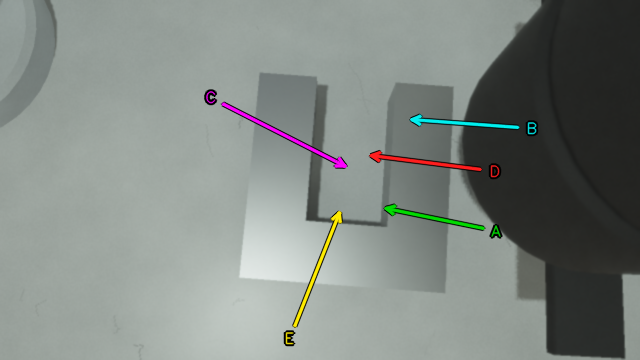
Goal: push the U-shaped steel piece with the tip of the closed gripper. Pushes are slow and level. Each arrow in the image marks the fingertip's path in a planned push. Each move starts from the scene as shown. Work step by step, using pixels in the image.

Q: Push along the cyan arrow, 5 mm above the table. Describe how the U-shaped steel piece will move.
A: Center of mass: (347, 195)
Path: (517, 127) to (412, 119)
Looking along the push, its line passes 38 mm right of the center of mass.
Pushing on the right turns it counterclockwise.
Answer: It slides, and turns counterclockwise by about 10° (seen from above).

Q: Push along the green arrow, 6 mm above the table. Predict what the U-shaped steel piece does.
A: Center of mass: (347, 195)
Path: (483, 228) to (386, 208)
Looking along the push, its line passes 1 mm left of the center of mass.
That leaves almost no lever to turn it.
Answer: It slides along with almost no turn.
